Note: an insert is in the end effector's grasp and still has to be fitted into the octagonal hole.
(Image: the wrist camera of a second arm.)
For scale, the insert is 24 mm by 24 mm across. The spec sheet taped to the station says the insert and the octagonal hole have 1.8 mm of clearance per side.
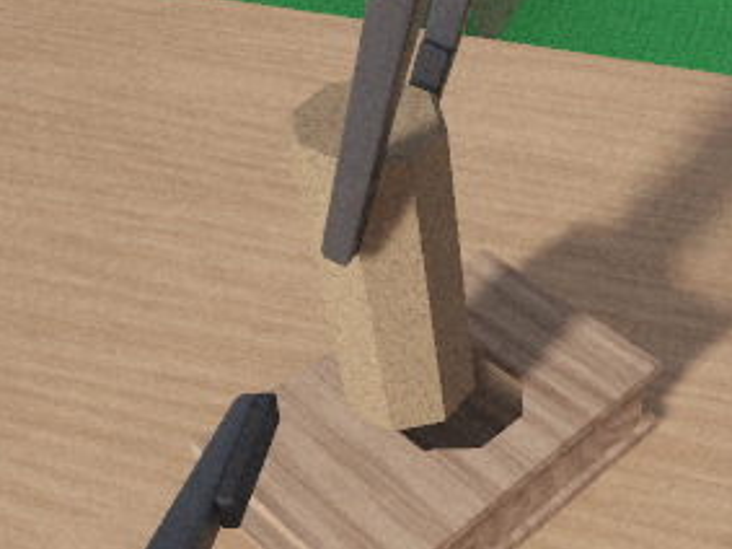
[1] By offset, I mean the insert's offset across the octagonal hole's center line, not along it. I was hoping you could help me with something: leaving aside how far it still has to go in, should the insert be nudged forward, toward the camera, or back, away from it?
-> back

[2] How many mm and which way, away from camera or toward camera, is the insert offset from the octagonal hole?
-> 5.3 mm toward the camera.

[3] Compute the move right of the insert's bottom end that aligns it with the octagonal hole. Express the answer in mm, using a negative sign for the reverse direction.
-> 8.5
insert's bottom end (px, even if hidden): (409, 384)
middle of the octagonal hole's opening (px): (454, 397)
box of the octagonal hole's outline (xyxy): [385, 348, 522, 449]
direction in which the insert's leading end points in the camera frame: [-0.01, 0.69, 0.72]
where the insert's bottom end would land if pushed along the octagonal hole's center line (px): (415, 422)
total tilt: 0°
